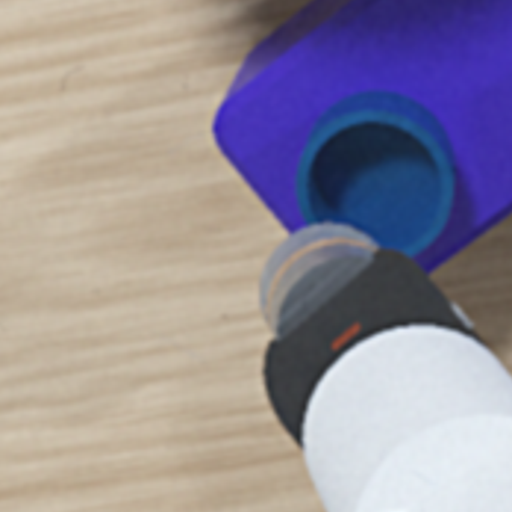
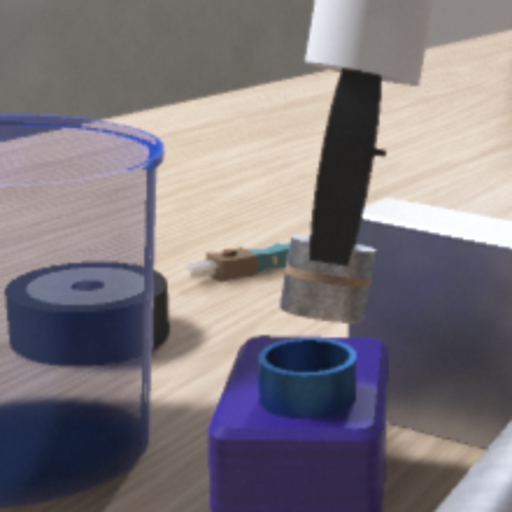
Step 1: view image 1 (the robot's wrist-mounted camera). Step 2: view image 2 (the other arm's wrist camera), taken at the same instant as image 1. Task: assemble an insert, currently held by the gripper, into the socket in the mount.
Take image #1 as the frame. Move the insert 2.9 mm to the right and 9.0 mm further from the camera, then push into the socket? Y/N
No. That move goes the wrong way. Tilt the insert's tail end 15° to the left and 6° further from the camera, pivoting on its tip. Move the insert 2.9 mm to the right and 9.0 mm nearer to the camera. Then guide it straight in.
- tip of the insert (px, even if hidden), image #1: [325, 288]
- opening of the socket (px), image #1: [374, 188]
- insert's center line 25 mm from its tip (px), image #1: [369, 361]
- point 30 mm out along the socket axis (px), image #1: [355, 273]
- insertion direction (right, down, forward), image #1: [0.01, -0.46, 0.89]
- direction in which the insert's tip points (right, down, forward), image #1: [-0.26, -0.42, 0.87]
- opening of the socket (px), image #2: [308, 355]
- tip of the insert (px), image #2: [321, 314]
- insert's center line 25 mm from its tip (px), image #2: [344, 181]
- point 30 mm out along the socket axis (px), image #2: [308, 208]
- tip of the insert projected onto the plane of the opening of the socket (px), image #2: [321, 374]
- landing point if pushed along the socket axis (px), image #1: [333, 253]

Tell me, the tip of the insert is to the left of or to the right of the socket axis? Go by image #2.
right

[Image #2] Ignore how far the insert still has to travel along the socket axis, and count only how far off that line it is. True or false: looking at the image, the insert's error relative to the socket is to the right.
True
